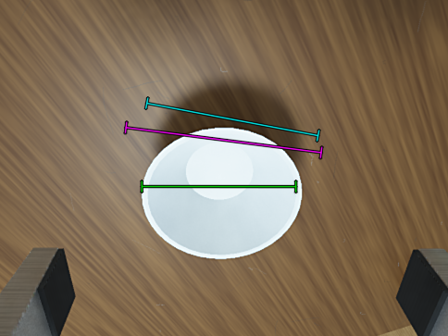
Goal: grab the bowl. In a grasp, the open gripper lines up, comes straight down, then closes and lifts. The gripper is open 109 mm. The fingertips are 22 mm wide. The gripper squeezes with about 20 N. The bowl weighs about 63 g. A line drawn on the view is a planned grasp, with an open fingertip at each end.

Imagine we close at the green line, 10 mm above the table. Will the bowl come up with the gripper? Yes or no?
Yes
